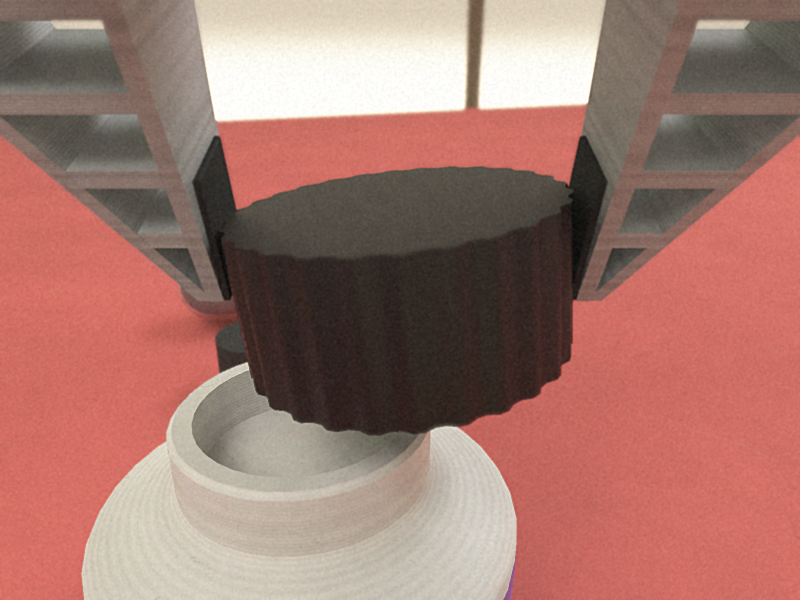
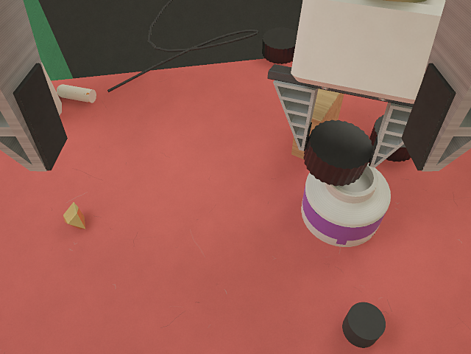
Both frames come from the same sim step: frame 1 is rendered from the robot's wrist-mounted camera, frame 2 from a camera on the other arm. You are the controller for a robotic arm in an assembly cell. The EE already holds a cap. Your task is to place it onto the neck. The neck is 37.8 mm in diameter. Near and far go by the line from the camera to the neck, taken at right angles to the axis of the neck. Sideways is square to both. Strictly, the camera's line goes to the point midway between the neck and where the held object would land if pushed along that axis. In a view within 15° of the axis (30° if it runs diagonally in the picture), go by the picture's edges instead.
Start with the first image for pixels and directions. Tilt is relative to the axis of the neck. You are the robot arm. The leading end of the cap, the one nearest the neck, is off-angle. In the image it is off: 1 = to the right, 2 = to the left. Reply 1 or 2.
1

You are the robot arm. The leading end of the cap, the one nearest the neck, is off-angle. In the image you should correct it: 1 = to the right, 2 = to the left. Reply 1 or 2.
2

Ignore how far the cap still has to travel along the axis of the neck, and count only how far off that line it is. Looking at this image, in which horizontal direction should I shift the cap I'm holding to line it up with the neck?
To the left.

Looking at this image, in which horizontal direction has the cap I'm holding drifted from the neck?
To the right.
